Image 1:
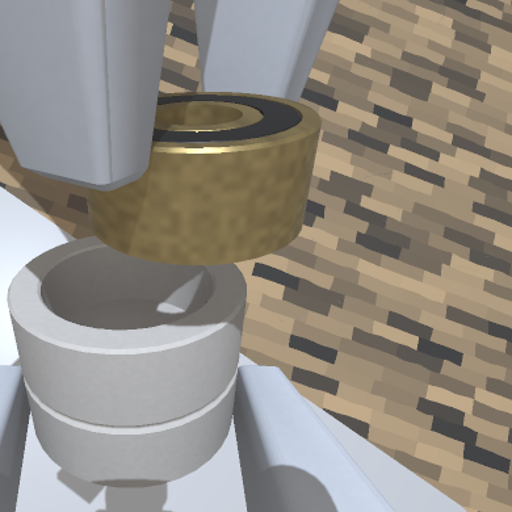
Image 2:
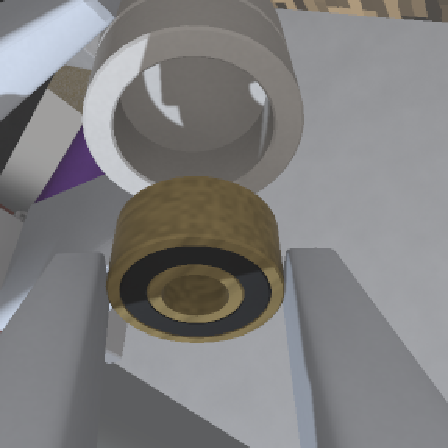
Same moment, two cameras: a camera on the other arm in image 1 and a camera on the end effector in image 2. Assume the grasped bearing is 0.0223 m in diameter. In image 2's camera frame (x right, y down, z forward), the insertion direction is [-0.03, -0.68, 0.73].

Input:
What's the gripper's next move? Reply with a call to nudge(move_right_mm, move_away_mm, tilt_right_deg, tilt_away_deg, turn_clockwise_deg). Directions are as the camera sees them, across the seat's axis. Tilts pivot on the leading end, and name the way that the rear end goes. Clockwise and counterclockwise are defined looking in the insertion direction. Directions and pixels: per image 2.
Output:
nudge(-0.1, -9.8, 2, -1, 0)
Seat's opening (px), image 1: x=126, y=278
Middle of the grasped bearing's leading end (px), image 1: x=193, y=213
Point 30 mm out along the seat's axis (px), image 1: x=113, y=3
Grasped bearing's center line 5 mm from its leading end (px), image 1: x=195, y=166
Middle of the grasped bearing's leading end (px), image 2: x=196, y=237
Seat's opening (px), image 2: x=193, y=131
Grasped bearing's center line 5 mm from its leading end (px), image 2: x=196, y=265
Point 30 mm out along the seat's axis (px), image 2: x=197, y=307
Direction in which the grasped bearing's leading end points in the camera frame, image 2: [0.01, -0.70, 0.72]
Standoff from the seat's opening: 0.011 m
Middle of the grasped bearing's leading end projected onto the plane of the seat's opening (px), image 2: x=195, y=184
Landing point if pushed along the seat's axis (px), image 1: x=189, y=301
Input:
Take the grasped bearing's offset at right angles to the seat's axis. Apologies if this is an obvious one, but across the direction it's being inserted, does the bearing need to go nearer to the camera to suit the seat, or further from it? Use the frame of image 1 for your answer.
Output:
further
